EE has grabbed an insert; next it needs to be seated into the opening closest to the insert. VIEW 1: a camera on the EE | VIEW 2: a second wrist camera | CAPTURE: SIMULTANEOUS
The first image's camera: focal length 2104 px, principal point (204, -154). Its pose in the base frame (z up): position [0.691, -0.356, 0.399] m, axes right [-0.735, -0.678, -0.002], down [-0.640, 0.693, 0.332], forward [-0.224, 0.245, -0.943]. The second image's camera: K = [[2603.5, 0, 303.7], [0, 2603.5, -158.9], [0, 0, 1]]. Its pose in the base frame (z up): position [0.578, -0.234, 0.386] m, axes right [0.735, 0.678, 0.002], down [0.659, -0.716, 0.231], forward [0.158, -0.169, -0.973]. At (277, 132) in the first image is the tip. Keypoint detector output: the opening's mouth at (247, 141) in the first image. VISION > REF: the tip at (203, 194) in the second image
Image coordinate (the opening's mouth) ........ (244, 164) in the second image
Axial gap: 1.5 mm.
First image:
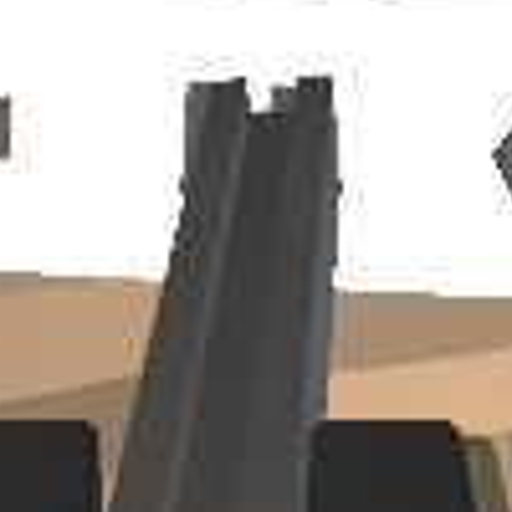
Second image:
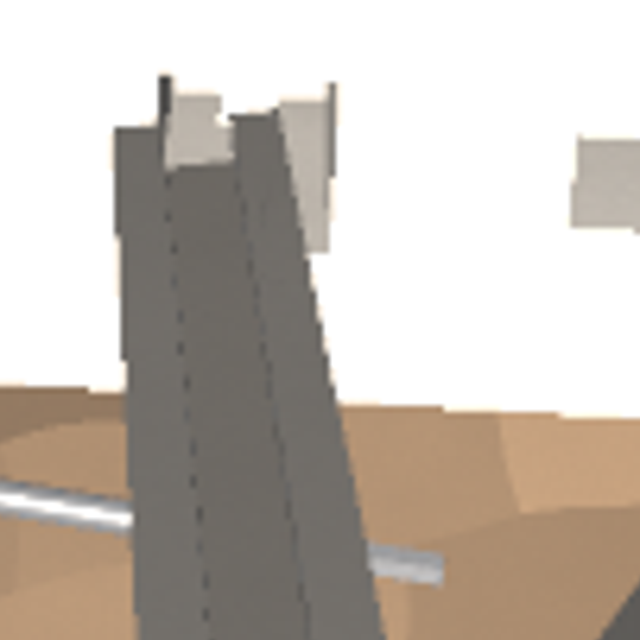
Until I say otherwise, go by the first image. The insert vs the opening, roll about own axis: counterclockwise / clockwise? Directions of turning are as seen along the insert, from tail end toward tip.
Counterclockwise

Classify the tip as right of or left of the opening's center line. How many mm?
3 mm right

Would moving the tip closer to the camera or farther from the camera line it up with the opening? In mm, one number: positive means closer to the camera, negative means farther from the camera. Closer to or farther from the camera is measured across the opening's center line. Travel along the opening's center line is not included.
-2

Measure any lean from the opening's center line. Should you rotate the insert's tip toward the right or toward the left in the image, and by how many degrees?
Toward the left, 5°

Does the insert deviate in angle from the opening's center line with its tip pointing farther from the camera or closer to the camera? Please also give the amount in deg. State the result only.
5° farther

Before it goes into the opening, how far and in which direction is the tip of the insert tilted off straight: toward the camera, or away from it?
5° away from the camera

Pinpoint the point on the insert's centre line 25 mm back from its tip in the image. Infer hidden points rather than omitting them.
(261, 240)

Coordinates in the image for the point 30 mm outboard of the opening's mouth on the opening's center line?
(253, 299)

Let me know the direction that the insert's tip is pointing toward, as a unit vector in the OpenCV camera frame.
[0.09, -0.25, 0.96]

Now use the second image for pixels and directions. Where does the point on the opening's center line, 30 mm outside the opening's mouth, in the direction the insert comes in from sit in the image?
(234, 334)

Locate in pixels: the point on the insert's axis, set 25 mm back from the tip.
(224, 366)

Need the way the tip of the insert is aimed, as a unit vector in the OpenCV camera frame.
[-0.09, -0.31, 0.95]

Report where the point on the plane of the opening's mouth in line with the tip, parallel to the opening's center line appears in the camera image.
(203, 187)

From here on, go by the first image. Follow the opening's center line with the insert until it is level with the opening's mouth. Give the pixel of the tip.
(277, 125)
